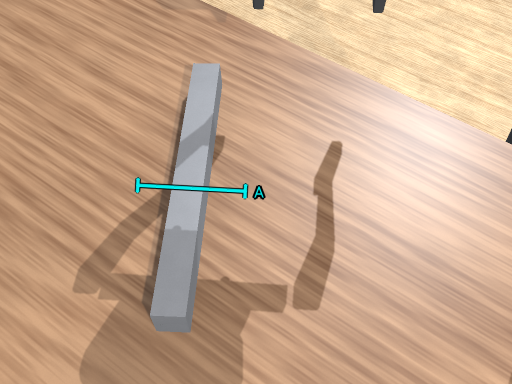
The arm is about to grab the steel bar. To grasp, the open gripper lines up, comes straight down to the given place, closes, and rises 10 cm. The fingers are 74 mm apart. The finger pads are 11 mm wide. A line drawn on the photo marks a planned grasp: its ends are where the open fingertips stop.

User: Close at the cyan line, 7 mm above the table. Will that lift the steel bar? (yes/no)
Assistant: yes

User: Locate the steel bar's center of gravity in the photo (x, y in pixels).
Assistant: [192, 181]
